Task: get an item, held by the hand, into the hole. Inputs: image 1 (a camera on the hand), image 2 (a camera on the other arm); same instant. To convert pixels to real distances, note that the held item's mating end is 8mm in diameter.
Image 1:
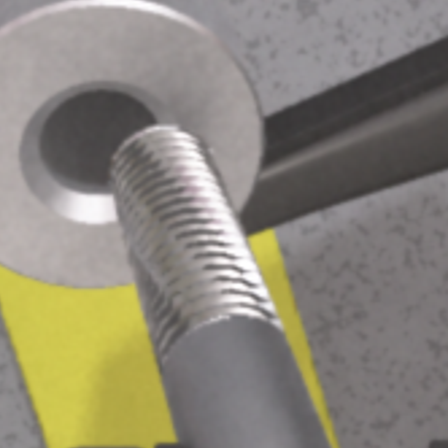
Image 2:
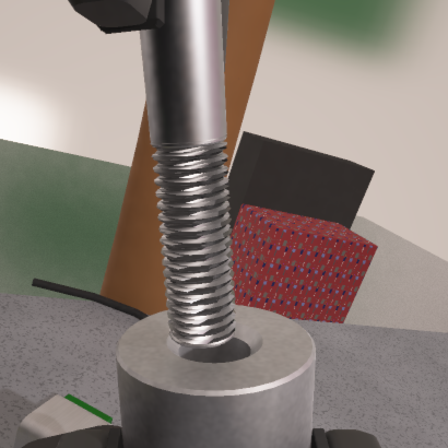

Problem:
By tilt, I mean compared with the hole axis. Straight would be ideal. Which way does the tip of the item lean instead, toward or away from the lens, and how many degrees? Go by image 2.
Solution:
Away from the lens, 4°

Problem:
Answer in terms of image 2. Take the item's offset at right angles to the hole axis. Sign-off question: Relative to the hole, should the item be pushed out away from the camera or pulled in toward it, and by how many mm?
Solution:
Out away from the camera, 3.9 mm

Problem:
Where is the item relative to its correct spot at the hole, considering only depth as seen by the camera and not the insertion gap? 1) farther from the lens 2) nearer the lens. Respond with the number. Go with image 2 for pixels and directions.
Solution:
2

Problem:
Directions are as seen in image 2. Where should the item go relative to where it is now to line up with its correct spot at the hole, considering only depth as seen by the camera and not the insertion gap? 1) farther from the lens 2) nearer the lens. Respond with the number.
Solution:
1

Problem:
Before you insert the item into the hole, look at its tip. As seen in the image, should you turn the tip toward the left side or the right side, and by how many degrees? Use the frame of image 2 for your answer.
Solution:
The left side, 2 degrees

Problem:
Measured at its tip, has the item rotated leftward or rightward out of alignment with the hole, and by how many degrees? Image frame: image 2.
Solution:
Rightward, 2°

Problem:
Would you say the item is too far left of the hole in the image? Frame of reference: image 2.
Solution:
Yes

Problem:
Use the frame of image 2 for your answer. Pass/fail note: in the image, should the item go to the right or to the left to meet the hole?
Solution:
To the right

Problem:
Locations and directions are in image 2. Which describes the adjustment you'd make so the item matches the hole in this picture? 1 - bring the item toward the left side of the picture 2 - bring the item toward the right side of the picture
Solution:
2
